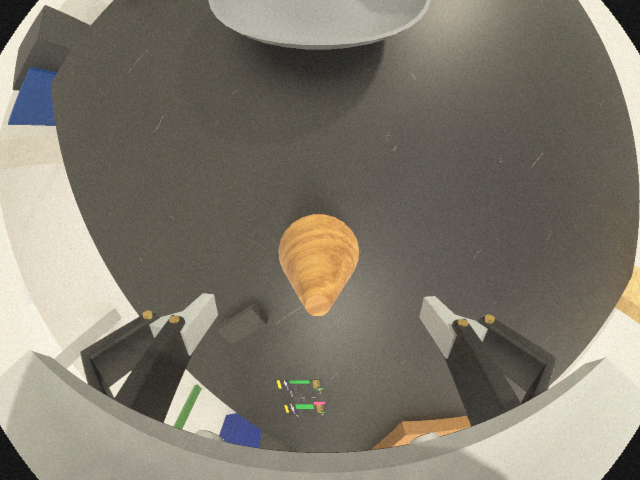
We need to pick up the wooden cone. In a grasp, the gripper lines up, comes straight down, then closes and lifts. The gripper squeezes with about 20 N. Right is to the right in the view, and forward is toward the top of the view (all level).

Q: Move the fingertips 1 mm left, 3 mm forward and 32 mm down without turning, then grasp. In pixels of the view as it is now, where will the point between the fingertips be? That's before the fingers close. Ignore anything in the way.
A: [317, 277]

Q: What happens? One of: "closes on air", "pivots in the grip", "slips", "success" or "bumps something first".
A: success

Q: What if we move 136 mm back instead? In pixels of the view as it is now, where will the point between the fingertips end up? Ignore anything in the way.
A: [319, 439]

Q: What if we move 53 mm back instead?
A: [319, 383]

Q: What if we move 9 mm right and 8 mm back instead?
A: [336, 325]

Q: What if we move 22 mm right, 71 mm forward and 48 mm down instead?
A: [356, 159]

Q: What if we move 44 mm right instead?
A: [409, 307]

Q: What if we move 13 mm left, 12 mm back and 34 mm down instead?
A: [298, 297]

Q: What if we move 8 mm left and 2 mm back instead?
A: [300, 314]

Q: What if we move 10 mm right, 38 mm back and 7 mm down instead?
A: [336, 358]
